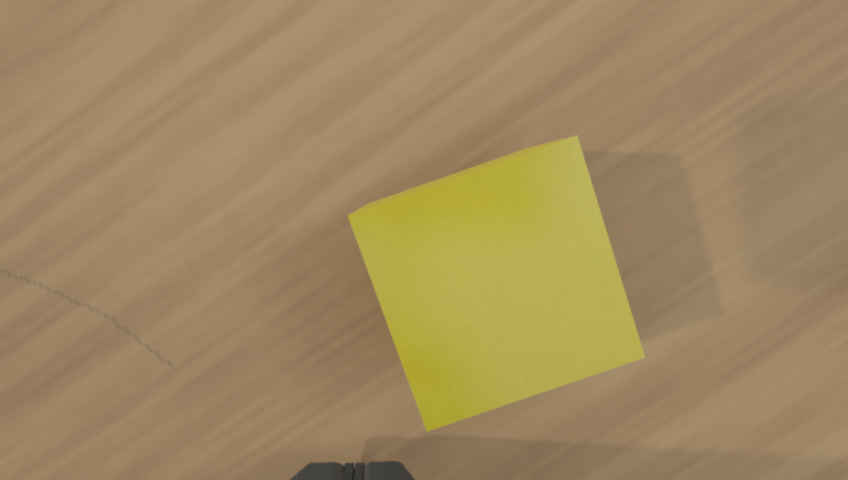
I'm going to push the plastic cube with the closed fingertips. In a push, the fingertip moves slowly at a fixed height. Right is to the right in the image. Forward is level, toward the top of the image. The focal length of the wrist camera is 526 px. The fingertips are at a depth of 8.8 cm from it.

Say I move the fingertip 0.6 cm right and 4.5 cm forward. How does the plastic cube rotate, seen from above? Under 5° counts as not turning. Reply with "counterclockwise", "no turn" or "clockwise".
clockwise

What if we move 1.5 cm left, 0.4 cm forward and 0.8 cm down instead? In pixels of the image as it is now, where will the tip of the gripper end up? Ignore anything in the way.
[278, 429]
